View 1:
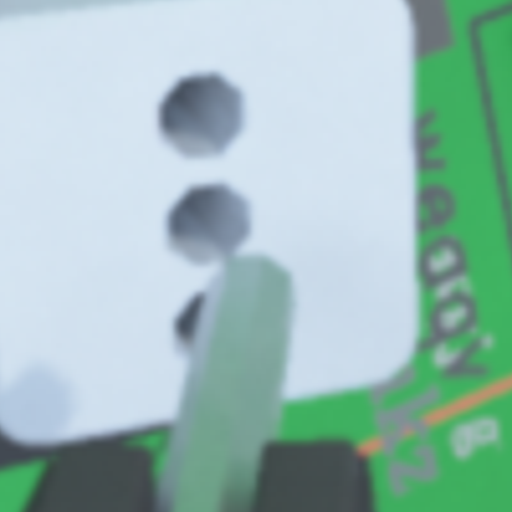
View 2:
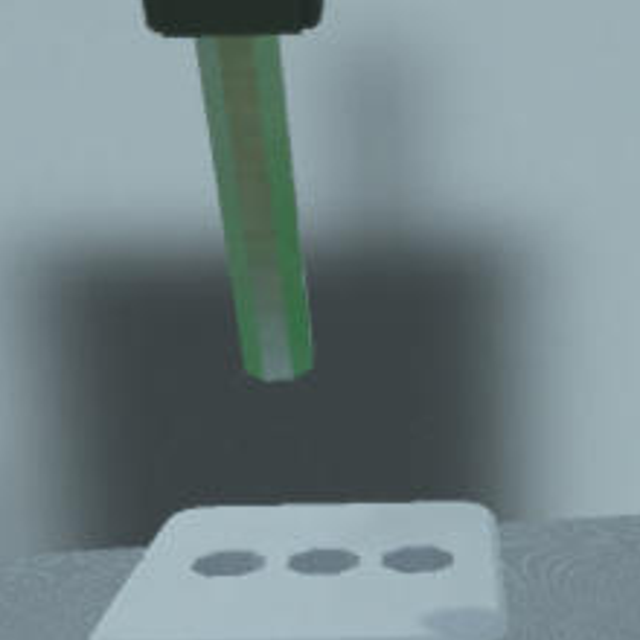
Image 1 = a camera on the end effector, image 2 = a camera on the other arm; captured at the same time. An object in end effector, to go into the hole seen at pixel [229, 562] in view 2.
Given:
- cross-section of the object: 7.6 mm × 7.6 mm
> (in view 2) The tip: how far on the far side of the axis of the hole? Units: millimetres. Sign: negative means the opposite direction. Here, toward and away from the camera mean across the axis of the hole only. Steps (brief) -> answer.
View 2: tip at x=279, y=361, hole at x=229, y=562
View 1: tip at x=251, y=292, hole at x=202, y=117
Let g be the gap along the axis, d the offset away from view 2's camera, and s the offset to the right in view 2
s ≈ 7.8 mm
In view 2 it looks 22.0 mm out along the axis: 0.94 g + 0.35 d - 0.01 s = 22.0
In view 1 it looks -7.1 mm across the axis (right is positive): 0.9 d - 0.44 s = -7.1
Solving: g = 25.0 mm, d = -4.1 mm
=> -4.1
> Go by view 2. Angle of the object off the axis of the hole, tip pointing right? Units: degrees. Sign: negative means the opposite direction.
3
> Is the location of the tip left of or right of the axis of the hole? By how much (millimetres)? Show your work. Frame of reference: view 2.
Tip at x=279, y=361, hole at x=229, y=562
Gap along the axis ≈ 25.1 mm
Pushed straight in, it lands at x=294, y=569
Its miss has a component of 64.8 px right
Scale that way ≈ 8.33 px/mm
Offset = 64.8 / 8.33 = 7.8 mm
=> 7.8 mm right
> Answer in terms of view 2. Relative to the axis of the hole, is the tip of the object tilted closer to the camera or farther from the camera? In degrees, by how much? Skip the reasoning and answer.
21° farther
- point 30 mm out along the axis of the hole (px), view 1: x=293, y=219
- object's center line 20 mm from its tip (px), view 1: x=233, y=393
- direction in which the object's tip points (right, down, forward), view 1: [0.01, -0.41, 0.91]
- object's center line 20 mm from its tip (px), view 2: x=257, y=192
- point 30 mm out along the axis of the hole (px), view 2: x=205, y=315
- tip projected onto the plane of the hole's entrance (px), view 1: x=180, y=200
